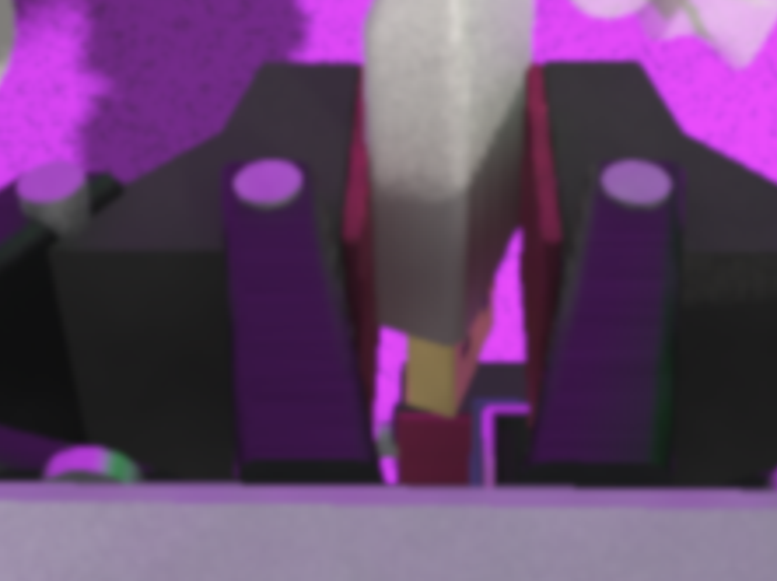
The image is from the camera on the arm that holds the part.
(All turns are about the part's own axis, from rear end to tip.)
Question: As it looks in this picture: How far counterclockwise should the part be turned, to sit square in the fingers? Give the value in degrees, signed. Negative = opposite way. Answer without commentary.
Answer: 20.2
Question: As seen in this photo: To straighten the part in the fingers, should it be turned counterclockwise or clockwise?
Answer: counterclockwise
